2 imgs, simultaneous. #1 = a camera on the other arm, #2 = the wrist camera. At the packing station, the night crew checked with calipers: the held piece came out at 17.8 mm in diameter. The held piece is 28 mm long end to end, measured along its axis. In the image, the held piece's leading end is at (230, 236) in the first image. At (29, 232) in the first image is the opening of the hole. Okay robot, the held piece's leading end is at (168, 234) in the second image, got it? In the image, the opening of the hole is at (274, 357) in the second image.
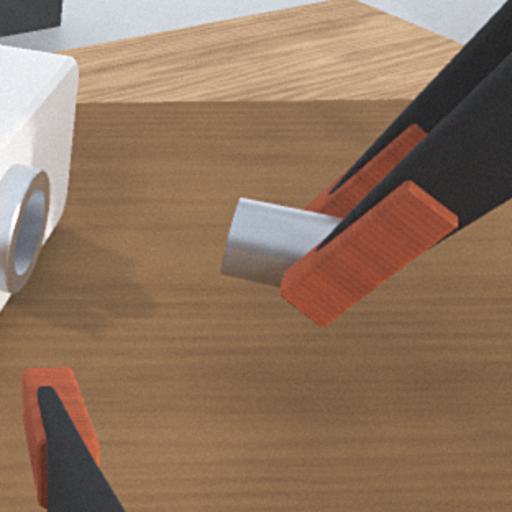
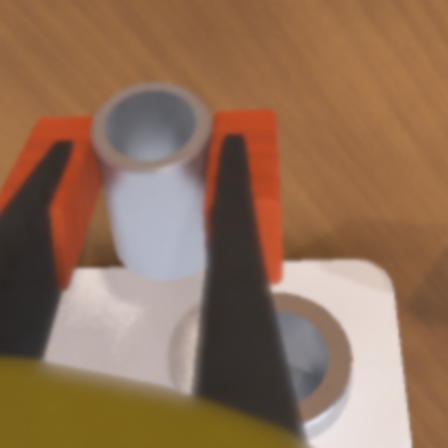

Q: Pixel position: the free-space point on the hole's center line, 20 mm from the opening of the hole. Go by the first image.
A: (114, 252)
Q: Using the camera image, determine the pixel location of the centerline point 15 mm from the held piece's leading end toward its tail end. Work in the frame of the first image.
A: (299, 251)
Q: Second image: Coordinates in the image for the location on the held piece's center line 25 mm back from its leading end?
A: (152, 137)
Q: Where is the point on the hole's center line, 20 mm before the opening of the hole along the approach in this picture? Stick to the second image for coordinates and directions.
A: (271, 301)
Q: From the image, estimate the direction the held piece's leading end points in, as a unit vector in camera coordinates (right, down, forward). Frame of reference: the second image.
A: [0.06, 0.70, 0.71]
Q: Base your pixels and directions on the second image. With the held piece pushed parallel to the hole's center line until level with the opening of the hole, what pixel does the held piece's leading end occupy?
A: (189, 363)
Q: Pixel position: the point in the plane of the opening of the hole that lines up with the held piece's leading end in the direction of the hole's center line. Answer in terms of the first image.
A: (52, 197)
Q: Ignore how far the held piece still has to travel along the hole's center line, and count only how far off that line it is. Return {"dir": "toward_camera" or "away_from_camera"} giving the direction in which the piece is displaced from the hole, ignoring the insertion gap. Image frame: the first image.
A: {"dir": "away_from_camera"}
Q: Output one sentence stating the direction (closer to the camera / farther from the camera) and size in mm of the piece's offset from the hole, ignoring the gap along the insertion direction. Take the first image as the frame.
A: The piece is 13 mm farther from the camera.
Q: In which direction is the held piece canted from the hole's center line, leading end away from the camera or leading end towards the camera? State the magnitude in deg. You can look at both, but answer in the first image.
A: 0°
